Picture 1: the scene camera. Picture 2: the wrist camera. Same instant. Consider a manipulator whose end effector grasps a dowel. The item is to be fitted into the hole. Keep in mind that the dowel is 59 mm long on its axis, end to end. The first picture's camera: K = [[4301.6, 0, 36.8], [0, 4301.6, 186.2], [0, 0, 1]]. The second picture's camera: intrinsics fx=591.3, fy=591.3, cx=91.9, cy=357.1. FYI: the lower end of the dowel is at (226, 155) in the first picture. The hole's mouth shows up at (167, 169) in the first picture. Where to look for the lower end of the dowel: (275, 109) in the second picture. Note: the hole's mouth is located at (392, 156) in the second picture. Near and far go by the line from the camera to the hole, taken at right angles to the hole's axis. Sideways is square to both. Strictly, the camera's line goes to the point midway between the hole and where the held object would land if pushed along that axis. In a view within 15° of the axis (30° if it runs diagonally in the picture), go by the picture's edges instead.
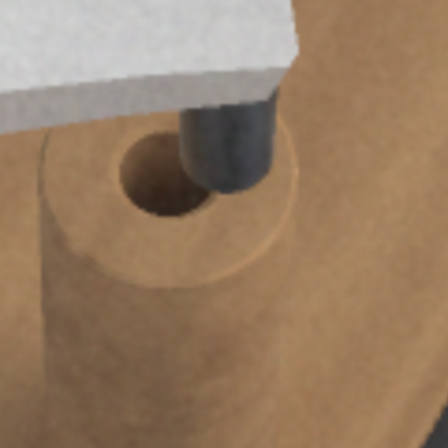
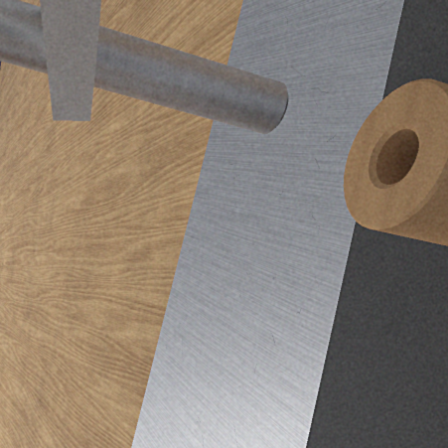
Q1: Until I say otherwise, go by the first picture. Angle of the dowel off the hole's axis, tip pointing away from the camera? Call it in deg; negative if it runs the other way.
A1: 1
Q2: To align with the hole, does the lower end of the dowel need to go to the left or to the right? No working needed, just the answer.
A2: Left
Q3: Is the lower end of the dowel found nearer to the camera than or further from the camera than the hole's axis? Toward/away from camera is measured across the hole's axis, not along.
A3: Nearer
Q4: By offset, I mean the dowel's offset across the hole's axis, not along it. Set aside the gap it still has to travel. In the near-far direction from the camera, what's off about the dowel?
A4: It's too near the camera.
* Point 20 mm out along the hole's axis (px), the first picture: (171, 29)
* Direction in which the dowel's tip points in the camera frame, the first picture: [0.02, 0.46, 0.89]
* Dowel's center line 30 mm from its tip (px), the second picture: (55, 44)
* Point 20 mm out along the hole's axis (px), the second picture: (258, 120)
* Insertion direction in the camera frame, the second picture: [0.95, 0.11, 0.30]
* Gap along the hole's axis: 14.2 mm
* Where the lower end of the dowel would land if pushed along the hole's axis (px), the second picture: (363, 133)
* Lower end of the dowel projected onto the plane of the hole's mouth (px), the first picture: (221, 251)
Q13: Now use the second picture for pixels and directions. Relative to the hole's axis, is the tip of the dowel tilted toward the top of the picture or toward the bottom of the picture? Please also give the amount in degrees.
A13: Down, 1 deg
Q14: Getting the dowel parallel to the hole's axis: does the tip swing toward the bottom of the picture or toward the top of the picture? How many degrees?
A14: Up, 1 deg
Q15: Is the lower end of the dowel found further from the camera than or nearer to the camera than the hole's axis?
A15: Further
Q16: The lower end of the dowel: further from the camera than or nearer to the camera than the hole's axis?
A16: Further
